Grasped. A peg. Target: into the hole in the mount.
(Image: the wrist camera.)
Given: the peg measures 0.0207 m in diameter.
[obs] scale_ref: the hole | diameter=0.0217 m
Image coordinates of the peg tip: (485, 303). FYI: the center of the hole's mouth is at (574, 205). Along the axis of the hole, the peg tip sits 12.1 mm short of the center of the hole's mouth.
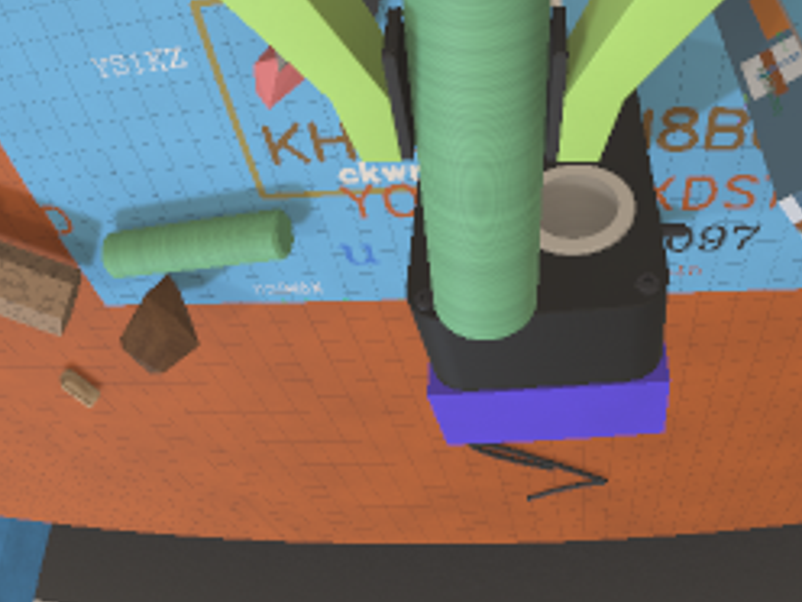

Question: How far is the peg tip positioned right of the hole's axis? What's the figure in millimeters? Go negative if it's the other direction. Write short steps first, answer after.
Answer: Leading end at (485, 303), hole at (574, 205)
Gap along the axis ≈ 12.1 mm
Pushed straight in, it lands at (493, 336)
Its miss has a component of 98.5 px left
Scale that way ≈ 4.36 px/mm
Offset = 98.5 / 4.36 = 22.6 mm
=> -22.6
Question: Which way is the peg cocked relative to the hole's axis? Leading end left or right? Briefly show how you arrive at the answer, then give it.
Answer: Leading end at (485, 303)
50 mm back along its center line: (479, 106)
If it were straight, that would be at (440, 112)
The difference has a component of 38.8 px right
At about 6.43 px/mm, that's 38.8 / 6.43 = 6.0 mm
Its rear end leans asin(6.0 / 50) = 7° that way, so its leading end points left
=> Left
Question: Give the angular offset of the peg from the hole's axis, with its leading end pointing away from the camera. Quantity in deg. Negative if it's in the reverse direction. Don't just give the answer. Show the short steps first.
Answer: Leading end at (485, 303)
50 mm back along its center line: (479, 106)
If it were straight, that would be at (440, 112)
The difference has a component of 2.2 px away from the camera
At about 3.98 px/mm, that's 2.2 / 3.98 = 0.6 mm
Its rear end leans asin(0.6 / 50) = 1° that way, so its leading end points towards the camera
=> -1
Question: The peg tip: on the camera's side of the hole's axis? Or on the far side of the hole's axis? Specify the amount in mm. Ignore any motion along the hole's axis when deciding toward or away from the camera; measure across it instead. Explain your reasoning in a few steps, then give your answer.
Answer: Leading end at (485, 303), hole at (574, 205)
Gap along the axis ≈ 12.1 mm
Pushed straight in, it lands at (493, 336)
Its miss has a component of 118.9 px towards the camera
Scale that way ≈ 3.38 px/mm
Offset = 118.9 / 3.38 = 35.2 mm
=> Camera's side, 35.2 mm
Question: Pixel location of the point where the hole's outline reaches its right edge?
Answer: (618, 199)
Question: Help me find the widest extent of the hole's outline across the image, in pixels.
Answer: 88 px
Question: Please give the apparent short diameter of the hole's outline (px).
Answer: 64 px
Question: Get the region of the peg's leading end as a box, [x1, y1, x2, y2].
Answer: [444, 272, 526, 337]
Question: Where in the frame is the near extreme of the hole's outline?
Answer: (581, 238)
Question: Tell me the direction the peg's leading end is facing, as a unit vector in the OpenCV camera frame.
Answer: [0.00, 0.64, 0.77]
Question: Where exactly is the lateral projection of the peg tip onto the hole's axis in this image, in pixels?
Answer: (571, 169)
